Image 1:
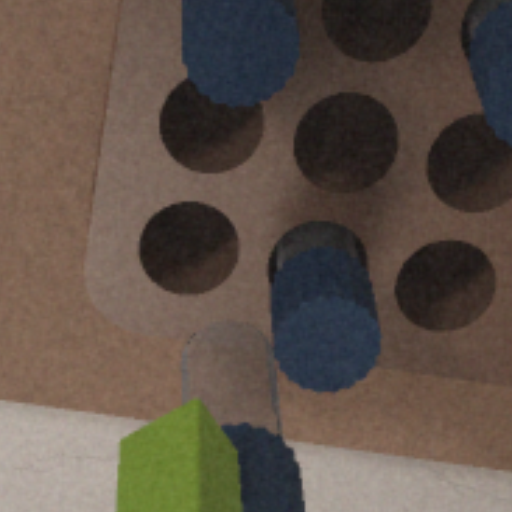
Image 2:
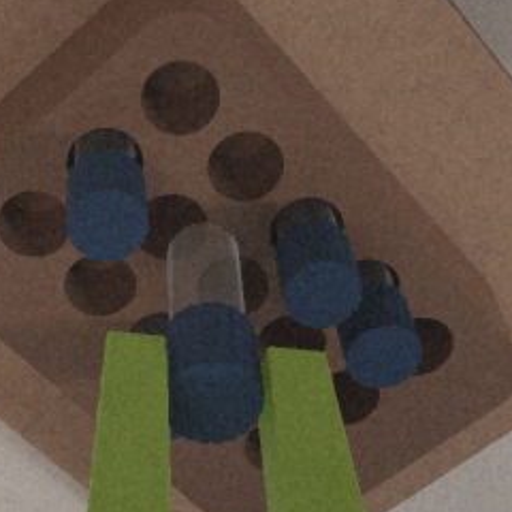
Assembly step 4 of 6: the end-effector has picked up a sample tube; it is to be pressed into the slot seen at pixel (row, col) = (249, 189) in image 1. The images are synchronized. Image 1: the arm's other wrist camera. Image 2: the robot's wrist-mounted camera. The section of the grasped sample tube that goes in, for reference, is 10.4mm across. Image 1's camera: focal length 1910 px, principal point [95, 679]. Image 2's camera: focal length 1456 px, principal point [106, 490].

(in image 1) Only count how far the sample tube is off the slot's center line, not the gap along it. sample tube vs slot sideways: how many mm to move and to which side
4.3 mm, left
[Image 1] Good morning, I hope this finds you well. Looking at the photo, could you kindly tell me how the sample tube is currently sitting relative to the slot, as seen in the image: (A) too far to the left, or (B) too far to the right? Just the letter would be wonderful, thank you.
B
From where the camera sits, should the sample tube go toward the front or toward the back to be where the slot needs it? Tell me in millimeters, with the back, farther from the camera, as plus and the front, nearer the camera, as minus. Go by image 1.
+4.7 mm
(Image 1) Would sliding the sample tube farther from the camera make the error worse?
No
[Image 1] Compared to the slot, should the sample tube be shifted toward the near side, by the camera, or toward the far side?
Toward the far side, 4.7 mm.
